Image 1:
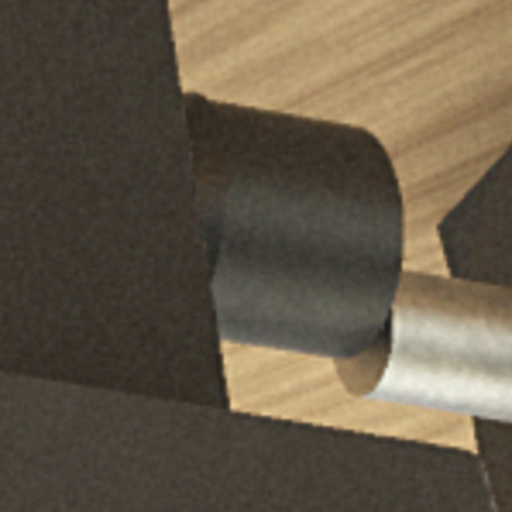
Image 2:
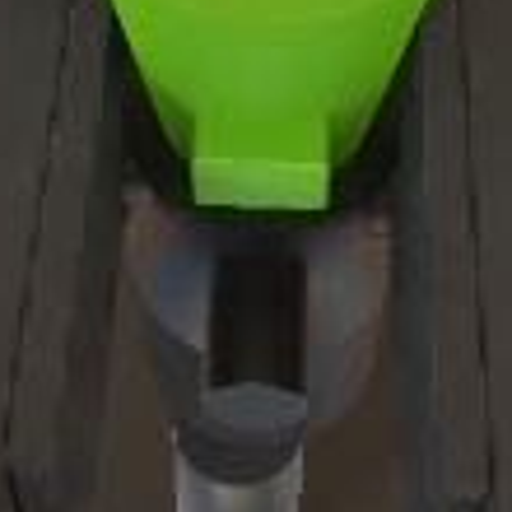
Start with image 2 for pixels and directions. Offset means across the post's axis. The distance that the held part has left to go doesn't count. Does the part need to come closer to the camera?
Yes.
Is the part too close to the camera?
No.
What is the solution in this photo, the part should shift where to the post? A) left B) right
A
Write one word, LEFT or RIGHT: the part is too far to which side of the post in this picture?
RIGHT
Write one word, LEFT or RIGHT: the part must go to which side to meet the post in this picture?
LEFT
